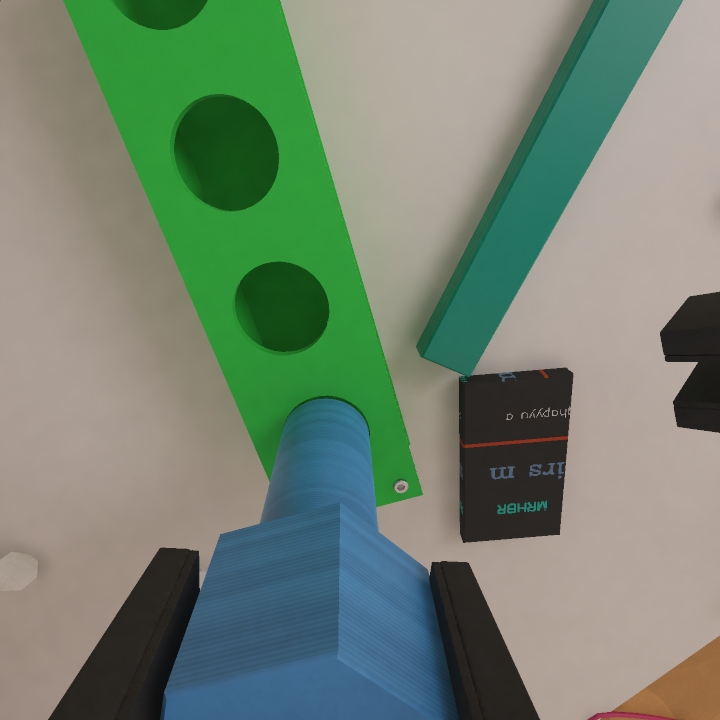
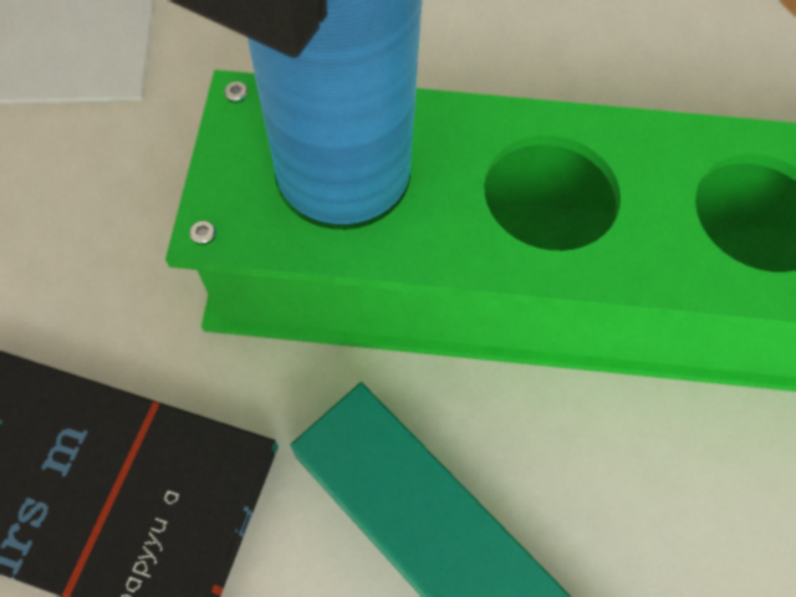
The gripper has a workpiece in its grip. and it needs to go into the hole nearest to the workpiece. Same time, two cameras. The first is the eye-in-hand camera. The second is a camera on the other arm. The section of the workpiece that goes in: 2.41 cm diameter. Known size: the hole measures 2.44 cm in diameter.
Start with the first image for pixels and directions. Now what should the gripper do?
It's lined up and straight, so push it straight in.
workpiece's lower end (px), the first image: (325, 438)
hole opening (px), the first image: (326, 435)
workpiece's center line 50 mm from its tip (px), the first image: (315, 578)
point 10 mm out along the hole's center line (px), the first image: (325, 454)
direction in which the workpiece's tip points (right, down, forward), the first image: [-0.03, -0.35, 0.94]
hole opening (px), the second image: (343, 171)
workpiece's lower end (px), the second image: (343, 165)
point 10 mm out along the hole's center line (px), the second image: (340, 136)
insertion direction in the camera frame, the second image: [-0.01, 0.42, 0.91]
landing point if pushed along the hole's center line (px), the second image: (343, 170)
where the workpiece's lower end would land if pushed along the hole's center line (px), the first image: (326, 435)
